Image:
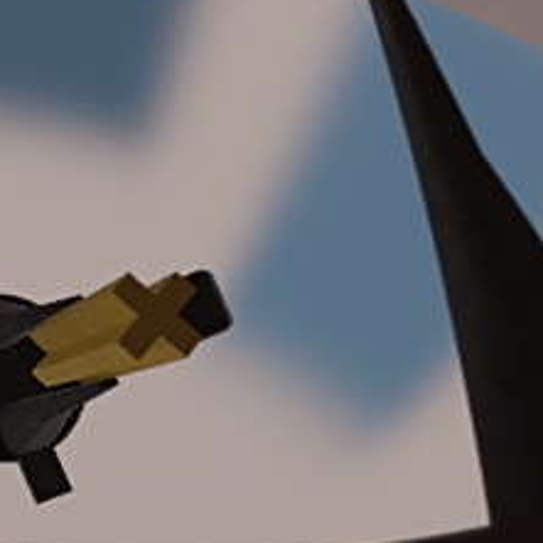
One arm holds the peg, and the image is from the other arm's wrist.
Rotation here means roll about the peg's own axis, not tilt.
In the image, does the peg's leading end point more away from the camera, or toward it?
Toward
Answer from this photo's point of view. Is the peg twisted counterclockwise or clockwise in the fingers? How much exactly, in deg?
Counterclockwise, 27°
